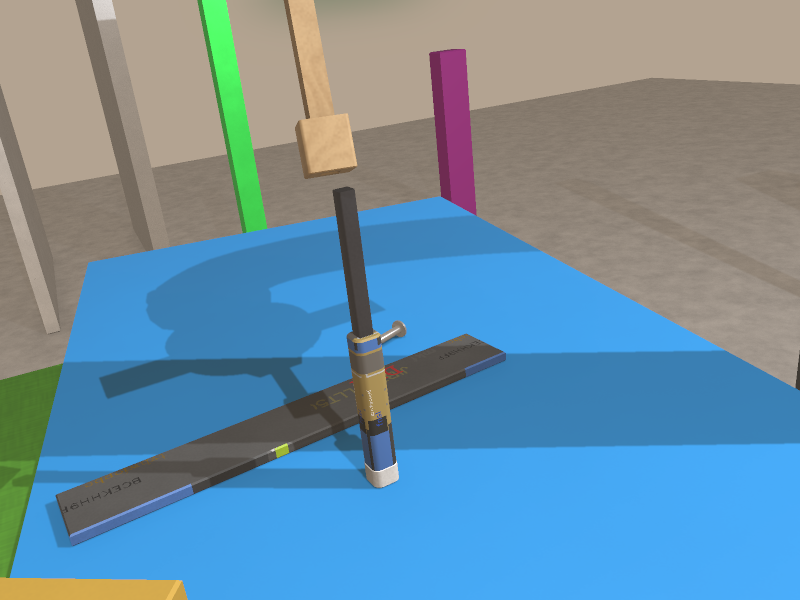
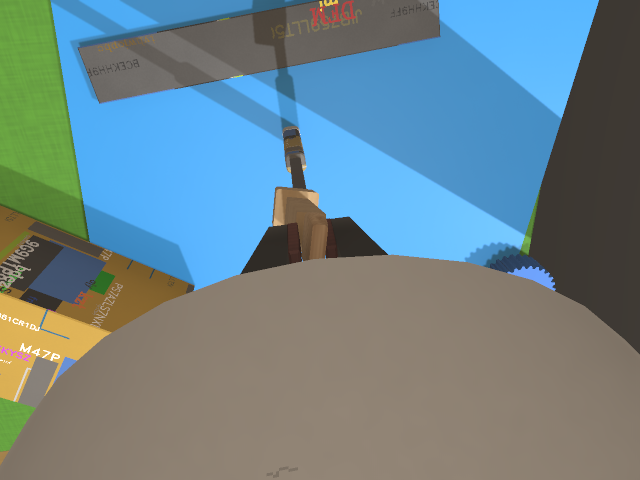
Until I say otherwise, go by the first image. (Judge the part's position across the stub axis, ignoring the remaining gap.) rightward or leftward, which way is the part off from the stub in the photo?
leftward
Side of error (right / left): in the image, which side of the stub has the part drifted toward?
Left
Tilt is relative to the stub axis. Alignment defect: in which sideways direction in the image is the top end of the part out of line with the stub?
Left
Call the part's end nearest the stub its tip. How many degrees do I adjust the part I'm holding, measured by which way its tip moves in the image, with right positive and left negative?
-2.6°
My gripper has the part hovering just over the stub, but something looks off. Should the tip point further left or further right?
Further left.
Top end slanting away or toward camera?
away
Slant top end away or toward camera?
toward
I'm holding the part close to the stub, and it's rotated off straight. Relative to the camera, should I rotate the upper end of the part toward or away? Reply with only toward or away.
toward
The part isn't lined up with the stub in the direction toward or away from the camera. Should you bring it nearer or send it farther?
Farther
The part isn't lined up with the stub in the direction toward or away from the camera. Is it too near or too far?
Too near
